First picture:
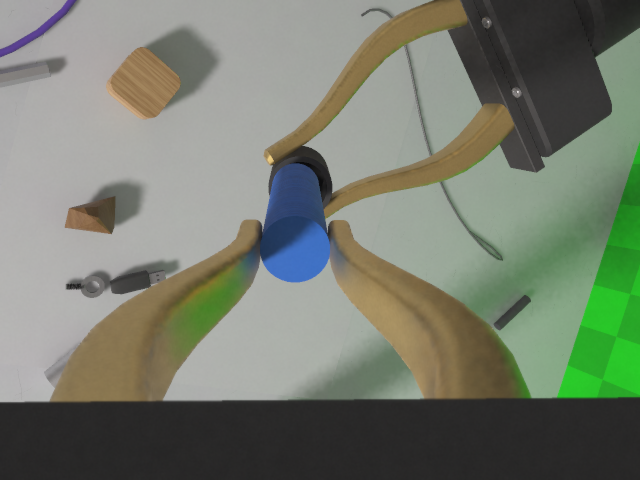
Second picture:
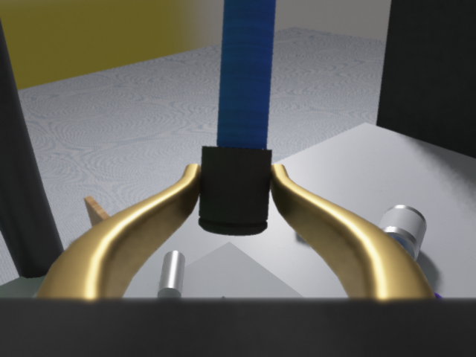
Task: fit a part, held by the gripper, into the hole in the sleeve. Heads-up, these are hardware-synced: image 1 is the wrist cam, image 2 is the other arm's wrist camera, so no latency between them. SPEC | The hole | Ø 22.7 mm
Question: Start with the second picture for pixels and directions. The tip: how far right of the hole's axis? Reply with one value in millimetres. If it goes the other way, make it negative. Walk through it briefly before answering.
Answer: Tip at (241, 147), hole at (237, 147)
Gap along the axis ≈ 0.2 mm
Pushed straight in, it lands at (241, 147)
Its miss has a component of 4.4 px right
Scale that way ≈ 2.55 px/mm
Offset = 4.4 / 2.55 = 1.7 mm
=> 1.7
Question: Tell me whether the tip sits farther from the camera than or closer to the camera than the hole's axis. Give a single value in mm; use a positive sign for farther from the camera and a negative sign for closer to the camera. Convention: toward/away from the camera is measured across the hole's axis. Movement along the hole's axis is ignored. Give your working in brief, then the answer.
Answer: The second picture: tip at (241, 147), hole at (237, 147)
The first picture: tip at (295, 186), hole at (300, 188)
Let g be the gap along the axis, d the offset away from the second picture's camera, and s the offset to the right in the second picture
s ≈ 1.7 mm
In the second picture it looks 0.2 mm out along the axis: 1.0 g + 0.01 d = 0.2
In the first picture it looks -2.0 mm across the axis (right is positive): -0.88 d - 0.47 s = -2.0
Solving: g = 0.2 mm, d = 1.4 mm
=> 1.4
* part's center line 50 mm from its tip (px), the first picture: (295, 218)
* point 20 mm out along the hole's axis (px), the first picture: (300, 199)
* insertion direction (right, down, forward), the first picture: [-0.04, -0.30, 0.95]
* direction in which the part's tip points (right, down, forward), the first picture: [-0.03, -0.30, 0.95]
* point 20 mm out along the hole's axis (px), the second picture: (240, 95)
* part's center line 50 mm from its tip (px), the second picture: (249, 16)
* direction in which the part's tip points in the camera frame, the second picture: [-0.06, 1.00, 0.08]
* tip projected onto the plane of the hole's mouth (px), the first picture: (295, 186)
